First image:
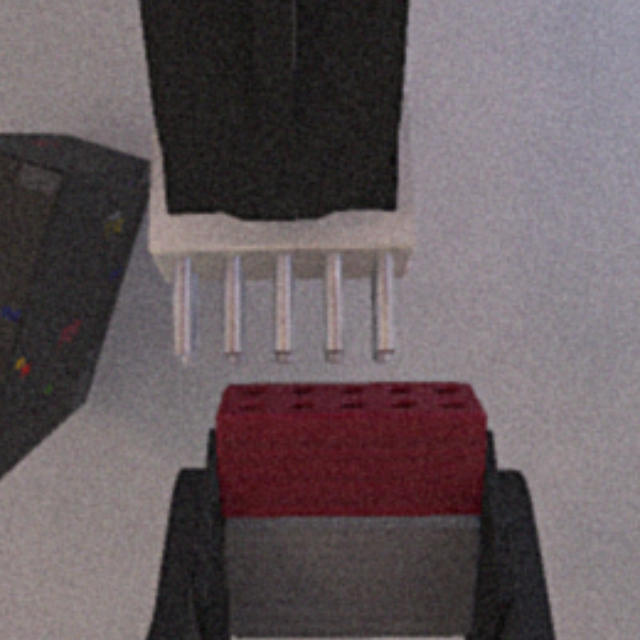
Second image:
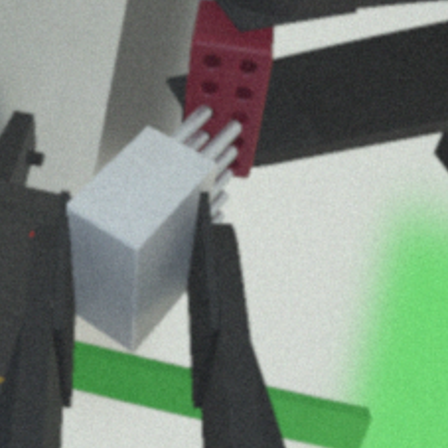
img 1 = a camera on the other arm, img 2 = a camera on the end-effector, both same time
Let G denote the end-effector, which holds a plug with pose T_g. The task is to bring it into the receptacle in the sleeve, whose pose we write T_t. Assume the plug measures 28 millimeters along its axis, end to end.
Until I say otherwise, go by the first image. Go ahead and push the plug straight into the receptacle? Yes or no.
No. Swing the plug's rear end 26° toward the camera, pivoting on its leading end. Shift the plug 6.7 mm right. Then push it straight in.
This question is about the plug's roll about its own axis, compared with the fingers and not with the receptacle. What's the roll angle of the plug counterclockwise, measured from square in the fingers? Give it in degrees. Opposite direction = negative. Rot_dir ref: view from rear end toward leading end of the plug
0
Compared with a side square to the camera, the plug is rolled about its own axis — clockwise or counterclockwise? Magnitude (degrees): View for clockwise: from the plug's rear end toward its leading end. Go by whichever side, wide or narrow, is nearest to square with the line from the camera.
Clockwise, 2°
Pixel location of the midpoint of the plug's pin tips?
(284, 357)
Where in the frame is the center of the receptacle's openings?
(350, 396)
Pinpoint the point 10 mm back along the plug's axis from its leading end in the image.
(283, 264)
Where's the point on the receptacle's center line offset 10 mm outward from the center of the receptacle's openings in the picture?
(350, 301)
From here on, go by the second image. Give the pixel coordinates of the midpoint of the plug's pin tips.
(213, 165)
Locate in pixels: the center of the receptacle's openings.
(222, 116)
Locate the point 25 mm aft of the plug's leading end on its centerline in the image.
(114, 272)
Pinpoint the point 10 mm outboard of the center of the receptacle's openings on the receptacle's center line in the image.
(215, 164)
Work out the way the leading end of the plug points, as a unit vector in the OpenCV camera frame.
[0.62, -0.65, 0.44]
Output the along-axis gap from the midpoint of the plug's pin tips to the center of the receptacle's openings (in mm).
4.2 mm
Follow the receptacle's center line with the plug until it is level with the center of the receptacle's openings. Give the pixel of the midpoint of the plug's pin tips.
(216, 146)
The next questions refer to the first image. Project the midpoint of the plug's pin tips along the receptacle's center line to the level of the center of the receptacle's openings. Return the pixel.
(285, 396)
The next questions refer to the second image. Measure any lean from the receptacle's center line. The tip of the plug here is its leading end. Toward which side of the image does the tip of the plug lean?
Right
